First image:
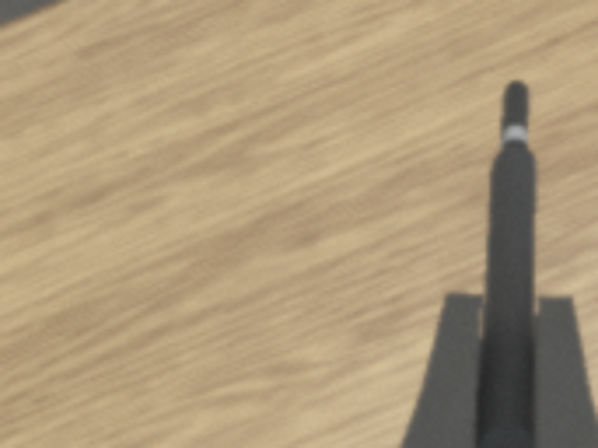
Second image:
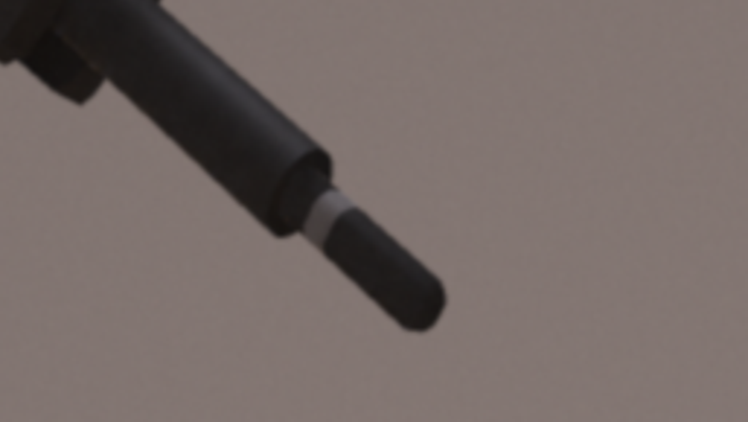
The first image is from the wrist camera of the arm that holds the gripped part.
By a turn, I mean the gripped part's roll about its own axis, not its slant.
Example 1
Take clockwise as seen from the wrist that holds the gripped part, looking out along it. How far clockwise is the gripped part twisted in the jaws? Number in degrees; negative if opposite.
15
